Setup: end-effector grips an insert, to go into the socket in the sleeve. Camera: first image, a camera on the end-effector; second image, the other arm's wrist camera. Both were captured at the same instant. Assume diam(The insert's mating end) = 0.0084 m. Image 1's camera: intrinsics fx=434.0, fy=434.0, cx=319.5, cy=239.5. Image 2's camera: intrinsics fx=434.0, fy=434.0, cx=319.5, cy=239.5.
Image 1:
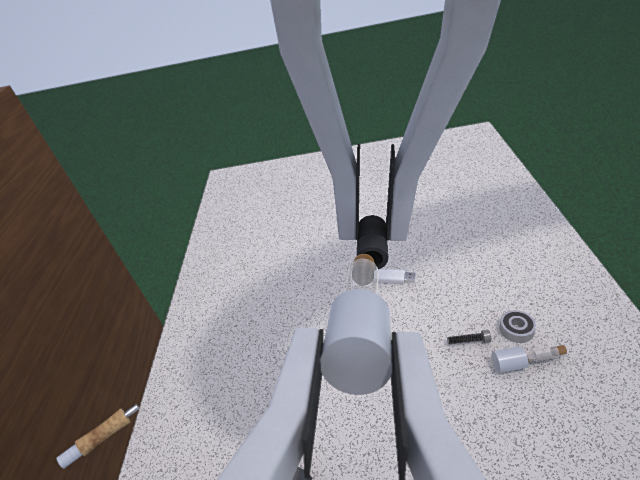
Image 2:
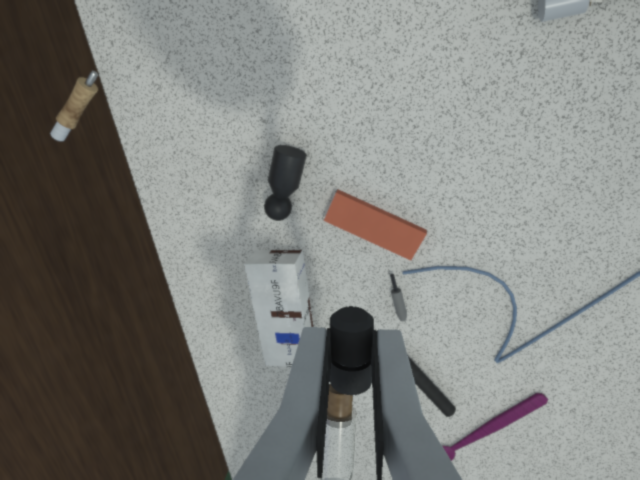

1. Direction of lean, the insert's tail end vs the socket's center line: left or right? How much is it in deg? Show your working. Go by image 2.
Tip at (339, 388)
20 mm back along its center line: (337, 447)
If it were straight, that would be at (339, 436)
The difference has a component of 2.2 px left
At about 3.09 px/mm, that's 2.2 / 3.09 = 0.7 mm
Its tail end leans asin(0.7 / 20) = 2° that way, so its tip points right
So: 2° left

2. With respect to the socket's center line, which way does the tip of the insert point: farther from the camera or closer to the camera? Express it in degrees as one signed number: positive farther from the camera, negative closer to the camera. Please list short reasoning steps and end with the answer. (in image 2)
Tip at (339, 388)
20 mm back along its center line: (337, 447)
If it were straight, that would be at (339, 436)
The difference has a component of 11.8 px closer to the camera
At about 2.48 px/mm, that's 11.8 / 2.48 = 4.8 mm
Its tail end leans asin(4.8 / 20) = 14° that way, so its tip points farther from the camera
So: +14
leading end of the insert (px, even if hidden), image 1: (363, 262)
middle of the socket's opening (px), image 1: (372, 259)
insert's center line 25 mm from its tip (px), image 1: (361, 294)
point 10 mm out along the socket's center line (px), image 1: (372, 275)
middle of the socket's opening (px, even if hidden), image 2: (350, 381)
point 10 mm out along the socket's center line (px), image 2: (350, 406)
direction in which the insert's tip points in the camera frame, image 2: [0.04, -0.99, -0.14]
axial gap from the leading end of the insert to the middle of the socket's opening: 2.6 mm
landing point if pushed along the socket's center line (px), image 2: (339, 381)
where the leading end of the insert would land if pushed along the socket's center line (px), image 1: (363, 258)
